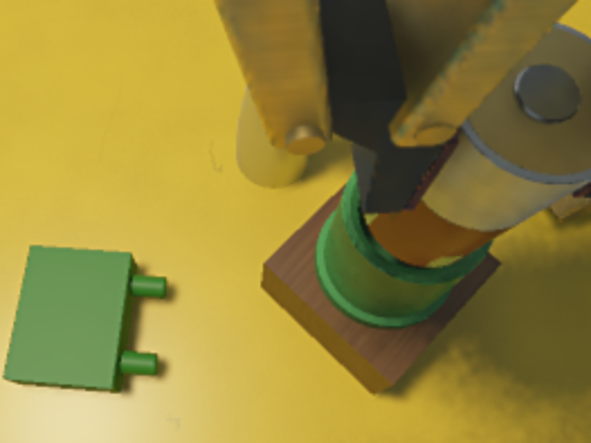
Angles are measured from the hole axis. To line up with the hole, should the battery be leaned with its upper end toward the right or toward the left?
Its upper end should be leaned toward the left.

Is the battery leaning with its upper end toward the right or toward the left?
Its upper end is leaning toward the right.

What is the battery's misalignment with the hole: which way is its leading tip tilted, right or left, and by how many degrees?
Left, 3 degrees

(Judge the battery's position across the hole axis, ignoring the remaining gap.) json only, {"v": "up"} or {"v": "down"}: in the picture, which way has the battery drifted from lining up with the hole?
{"v": "down"}

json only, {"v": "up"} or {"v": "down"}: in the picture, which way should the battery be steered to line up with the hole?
{"v": "up"}

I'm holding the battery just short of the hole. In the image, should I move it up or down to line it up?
up

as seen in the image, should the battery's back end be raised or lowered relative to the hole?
it should be raised.

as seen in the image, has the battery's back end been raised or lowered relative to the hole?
it's been lowered.

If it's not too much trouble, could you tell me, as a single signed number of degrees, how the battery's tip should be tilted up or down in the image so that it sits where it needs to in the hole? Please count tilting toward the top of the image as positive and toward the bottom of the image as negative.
-4°

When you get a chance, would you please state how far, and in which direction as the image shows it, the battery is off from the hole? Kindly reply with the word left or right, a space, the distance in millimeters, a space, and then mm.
left 0.8 mm

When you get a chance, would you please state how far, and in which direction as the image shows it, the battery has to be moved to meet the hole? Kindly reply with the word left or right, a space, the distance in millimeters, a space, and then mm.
right 0.8 mm

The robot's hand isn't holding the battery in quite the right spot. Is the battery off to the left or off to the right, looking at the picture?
It's off to the left.
